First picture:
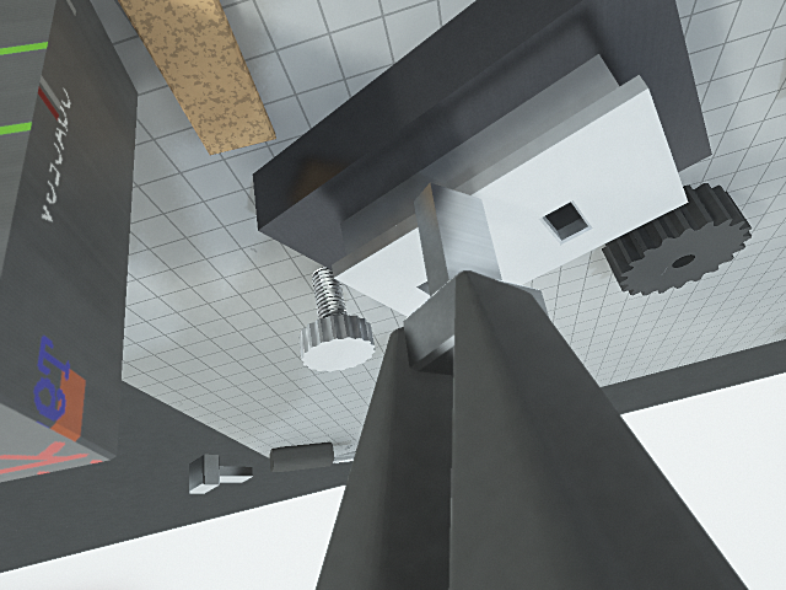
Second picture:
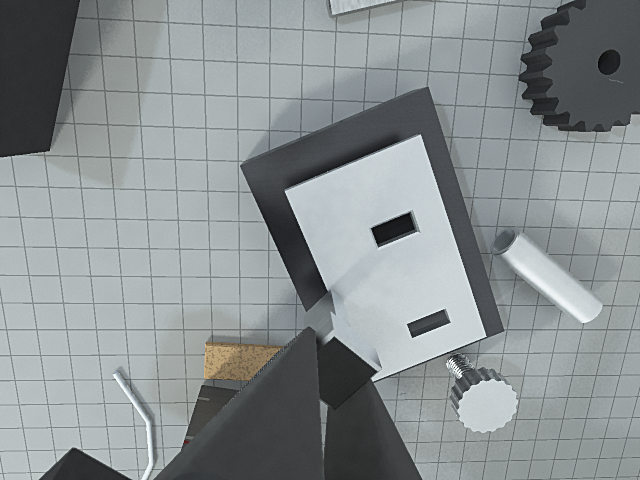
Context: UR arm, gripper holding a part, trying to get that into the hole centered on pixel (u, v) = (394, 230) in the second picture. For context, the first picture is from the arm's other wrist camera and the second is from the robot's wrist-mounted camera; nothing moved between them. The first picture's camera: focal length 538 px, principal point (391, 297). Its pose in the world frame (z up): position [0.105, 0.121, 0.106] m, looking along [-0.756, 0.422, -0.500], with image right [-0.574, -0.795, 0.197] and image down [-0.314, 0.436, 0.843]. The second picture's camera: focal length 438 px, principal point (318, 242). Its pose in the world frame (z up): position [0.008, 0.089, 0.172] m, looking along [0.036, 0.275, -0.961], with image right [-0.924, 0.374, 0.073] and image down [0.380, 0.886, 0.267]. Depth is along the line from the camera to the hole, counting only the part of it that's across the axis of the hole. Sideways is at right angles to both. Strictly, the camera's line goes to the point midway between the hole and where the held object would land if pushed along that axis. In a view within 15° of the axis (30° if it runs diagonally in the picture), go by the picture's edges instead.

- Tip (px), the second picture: (323, 307)
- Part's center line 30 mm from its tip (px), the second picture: (332, 360)
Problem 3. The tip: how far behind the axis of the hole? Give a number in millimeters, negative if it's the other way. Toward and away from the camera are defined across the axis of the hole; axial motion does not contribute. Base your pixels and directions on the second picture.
13.4
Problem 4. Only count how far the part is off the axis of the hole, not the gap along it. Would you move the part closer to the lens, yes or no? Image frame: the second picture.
Yes
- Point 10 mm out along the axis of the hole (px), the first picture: (582, 257)
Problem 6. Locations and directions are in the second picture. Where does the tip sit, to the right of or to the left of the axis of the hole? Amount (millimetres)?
Left, 32.6 mm
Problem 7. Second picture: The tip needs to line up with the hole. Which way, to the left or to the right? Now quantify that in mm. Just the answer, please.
Right, 32.6 mm
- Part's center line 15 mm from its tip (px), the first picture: (460, 260)
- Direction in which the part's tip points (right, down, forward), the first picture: [-0.11, -0.86, 0.49]
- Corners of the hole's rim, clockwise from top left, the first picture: (542, 218), (571, 203), (589, 228), (562, 242)
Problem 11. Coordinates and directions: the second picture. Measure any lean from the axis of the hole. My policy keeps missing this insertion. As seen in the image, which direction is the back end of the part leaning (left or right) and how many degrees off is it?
Left, 2.4 degrees
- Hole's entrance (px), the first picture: (566, 223)
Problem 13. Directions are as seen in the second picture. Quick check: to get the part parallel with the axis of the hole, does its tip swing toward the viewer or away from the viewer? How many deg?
Away, 4.3 degrees
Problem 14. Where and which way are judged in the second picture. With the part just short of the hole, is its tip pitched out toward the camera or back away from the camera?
Out toward the camera
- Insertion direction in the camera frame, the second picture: [-0.07, -0.27, 0.96]
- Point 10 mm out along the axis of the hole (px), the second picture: (402, 238)
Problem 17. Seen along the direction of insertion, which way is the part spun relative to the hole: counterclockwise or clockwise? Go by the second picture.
It's spun counterclockwise.
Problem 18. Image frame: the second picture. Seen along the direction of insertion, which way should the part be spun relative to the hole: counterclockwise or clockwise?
It should be spun clockwise.
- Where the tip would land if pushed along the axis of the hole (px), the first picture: (447, 197)
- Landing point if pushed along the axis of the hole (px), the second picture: (323, 306)
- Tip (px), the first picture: (447, 200)
